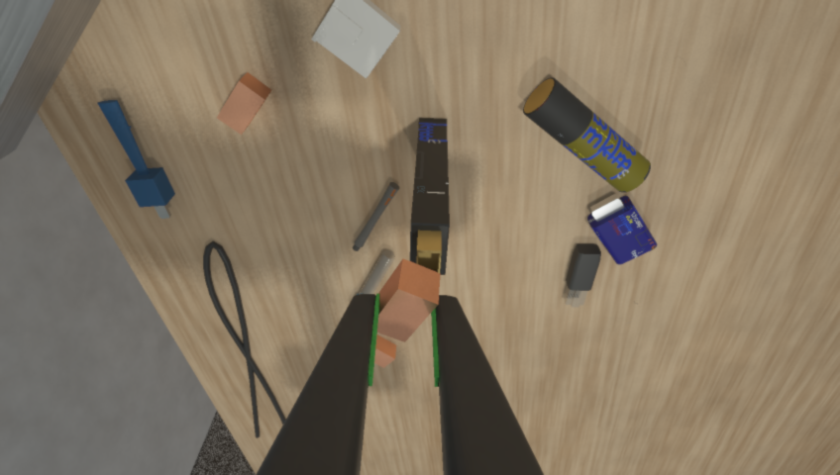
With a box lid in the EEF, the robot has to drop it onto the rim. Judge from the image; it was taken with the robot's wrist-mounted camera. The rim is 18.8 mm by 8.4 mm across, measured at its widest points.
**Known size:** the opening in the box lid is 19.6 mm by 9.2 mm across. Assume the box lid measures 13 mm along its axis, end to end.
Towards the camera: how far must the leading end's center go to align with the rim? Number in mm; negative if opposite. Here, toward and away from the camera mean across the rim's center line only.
-0.3
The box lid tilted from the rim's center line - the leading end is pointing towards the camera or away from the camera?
Towards
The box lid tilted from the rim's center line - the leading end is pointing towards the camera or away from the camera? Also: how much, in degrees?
6° towards
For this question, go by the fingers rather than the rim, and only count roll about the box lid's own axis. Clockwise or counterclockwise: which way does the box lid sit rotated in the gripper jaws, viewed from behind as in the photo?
Clockwise
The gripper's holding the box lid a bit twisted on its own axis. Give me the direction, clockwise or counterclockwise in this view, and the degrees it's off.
Clockwise, 25°
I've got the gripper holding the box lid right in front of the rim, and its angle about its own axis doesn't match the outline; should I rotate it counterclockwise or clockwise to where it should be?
Rotate it 25° counterclockwise.
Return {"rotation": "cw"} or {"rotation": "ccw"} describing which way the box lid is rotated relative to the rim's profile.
{"rotation": "cw"}
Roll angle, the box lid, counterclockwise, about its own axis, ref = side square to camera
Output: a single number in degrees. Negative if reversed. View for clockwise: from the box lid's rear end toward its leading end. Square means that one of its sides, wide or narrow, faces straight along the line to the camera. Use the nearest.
-20
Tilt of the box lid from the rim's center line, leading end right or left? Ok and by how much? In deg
3° right
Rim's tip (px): (428, 271)
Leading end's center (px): (406, 286)
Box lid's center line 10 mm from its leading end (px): (402, 309)
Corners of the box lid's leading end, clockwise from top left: (403, 257), (440, 273), (408, 311), (374, 298)
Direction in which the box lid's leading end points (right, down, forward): [0.09, -0.69, 0.72]
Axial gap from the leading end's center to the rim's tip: 8.9 mm
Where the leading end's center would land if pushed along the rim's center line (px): (407, 269)
